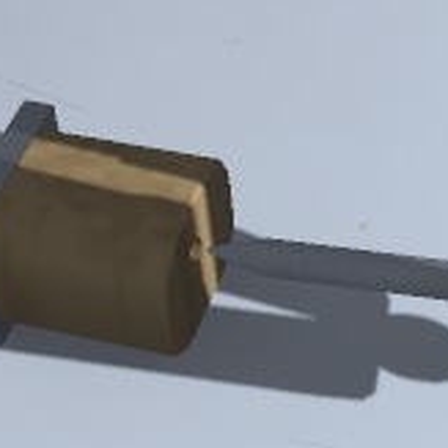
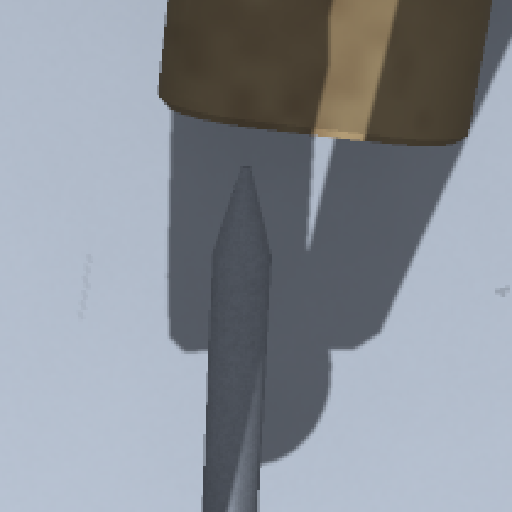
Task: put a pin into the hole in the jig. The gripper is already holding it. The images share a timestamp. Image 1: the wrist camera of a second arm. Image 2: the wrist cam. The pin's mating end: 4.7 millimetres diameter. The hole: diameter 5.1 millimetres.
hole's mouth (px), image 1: (195,257)
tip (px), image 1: (208,249)
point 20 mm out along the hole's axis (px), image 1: (350,287)
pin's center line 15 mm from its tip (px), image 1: (330,265)
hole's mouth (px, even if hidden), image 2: (288,115)
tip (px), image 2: (246,166)
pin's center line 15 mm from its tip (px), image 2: (237,351)
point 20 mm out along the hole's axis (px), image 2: (256,354)
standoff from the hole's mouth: 3.3 mm
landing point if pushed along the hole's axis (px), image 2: (251,123)
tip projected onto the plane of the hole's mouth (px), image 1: (182,245)
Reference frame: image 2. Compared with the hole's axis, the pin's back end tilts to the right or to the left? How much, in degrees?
4 degrees right
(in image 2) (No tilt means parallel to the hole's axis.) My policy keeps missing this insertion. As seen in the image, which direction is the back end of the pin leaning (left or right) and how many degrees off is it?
Right, 4 degrees
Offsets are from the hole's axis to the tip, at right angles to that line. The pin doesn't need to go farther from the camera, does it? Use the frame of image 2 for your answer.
Yes, it does.
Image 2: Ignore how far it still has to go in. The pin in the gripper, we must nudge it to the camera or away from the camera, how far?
Away from the camera, 5.4 mm.
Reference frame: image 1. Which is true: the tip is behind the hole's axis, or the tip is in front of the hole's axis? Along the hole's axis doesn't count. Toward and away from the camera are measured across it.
in front
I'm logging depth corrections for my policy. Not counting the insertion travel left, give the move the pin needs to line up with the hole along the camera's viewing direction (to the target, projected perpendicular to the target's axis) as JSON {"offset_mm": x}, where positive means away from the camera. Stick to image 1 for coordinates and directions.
{"offset_mm": 6.0}
